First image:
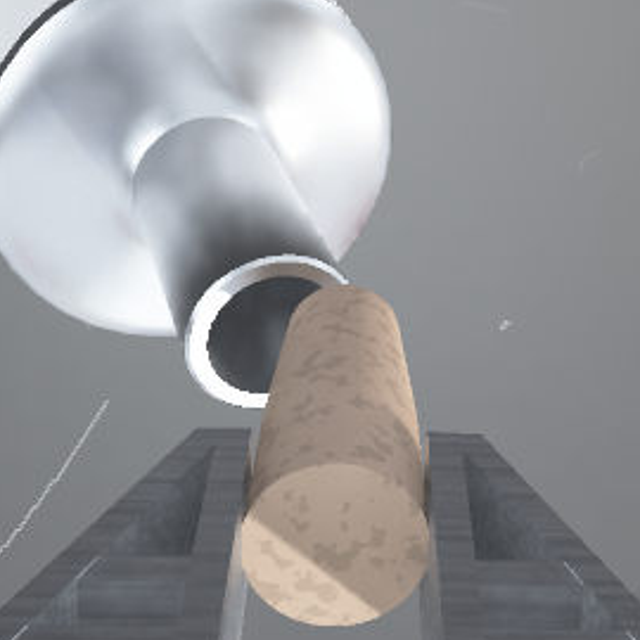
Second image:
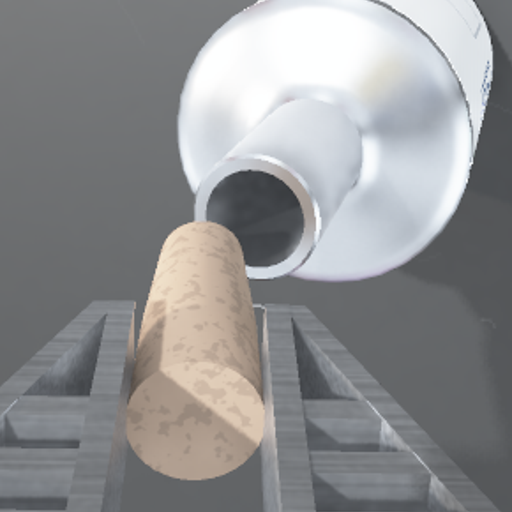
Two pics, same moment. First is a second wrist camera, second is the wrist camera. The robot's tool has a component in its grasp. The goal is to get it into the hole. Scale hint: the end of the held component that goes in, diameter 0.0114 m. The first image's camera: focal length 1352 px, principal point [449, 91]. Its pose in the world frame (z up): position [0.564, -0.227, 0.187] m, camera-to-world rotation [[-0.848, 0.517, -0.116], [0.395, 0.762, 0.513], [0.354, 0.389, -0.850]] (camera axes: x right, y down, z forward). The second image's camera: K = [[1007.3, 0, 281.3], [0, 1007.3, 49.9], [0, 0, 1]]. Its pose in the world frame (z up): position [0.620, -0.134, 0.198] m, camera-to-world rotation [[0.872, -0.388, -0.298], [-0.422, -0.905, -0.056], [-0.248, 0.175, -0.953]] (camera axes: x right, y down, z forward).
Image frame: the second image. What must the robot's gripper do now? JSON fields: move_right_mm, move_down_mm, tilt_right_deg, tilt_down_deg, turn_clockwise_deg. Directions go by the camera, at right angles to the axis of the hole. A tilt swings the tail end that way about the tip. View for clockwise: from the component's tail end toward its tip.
{"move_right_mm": 4.5, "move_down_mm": -2.9, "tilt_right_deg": -17, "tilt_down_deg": -7, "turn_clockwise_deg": 0}
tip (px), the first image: [343, 335]
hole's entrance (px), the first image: [274, 335]
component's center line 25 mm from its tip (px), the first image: [336, 513]
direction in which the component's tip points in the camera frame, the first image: [-0.06, -0.30, 0.95]
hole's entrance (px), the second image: [254, 219]
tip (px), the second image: [201, 258]
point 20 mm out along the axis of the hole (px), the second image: [198, 287]
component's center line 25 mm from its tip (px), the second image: [196, 396]
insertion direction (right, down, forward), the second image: [0.25, -0.17, 0.95]
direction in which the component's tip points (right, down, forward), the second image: [-0.06, -0.30, 0.95]
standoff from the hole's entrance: 6.0 mm
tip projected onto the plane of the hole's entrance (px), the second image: [218, 239]
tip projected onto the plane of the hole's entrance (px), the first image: [323, 297]

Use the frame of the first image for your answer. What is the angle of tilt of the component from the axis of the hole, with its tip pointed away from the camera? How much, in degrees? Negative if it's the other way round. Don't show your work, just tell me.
12.8

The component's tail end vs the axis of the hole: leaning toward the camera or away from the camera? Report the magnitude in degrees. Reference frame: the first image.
toward, 12.8 deg
